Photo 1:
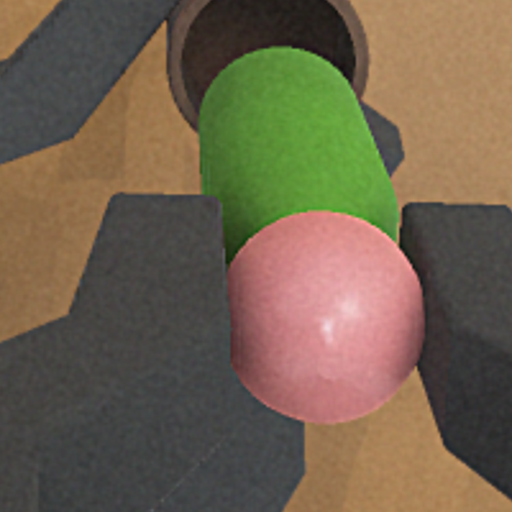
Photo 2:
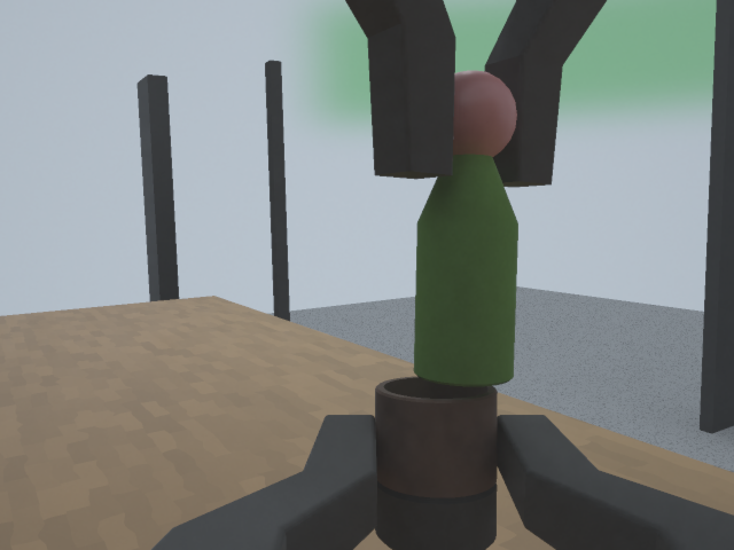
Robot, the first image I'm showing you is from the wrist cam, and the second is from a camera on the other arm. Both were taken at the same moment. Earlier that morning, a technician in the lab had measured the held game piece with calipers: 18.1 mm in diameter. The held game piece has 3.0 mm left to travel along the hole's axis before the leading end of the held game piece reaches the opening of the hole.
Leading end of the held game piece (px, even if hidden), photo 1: (279, 124)
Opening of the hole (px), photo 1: (268, 64)
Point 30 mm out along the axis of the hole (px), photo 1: (290, 143)
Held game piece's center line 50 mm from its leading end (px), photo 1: (325, 335)
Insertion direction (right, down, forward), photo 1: [-0.01, -0.16, 0.99]
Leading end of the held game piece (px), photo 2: (462, 375)
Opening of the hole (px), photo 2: (435, 387)
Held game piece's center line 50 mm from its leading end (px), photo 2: (470, 98)
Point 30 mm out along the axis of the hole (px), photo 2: (436, 229)
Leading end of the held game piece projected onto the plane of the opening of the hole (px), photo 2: (462, 391)
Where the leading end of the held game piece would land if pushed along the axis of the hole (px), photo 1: (277, 116)
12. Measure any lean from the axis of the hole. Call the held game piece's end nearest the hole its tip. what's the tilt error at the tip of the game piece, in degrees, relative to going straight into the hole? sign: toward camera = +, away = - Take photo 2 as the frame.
-2°
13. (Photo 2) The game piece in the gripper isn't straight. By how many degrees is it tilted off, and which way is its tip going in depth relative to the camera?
2°, tip away from the camera
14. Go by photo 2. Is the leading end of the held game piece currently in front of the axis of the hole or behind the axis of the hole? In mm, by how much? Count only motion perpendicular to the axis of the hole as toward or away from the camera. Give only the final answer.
In front, 3.7 mm
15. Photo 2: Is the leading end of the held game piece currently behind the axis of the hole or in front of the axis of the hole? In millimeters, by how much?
In front, 3.7 mm
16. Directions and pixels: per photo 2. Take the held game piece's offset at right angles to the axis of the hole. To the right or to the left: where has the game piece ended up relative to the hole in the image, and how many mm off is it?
To the right, 5.1 mm
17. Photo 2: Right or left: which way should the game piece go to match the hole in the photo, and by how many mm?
Left, 5.1 mm
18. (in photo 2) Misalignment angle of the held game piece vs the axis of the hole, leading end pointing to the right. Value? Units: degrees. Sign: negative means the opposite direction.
-1
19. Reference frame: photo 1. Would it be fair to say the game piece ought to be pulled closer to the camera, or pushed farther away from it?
pulled
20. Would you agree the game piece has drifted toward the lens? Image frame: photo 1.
No
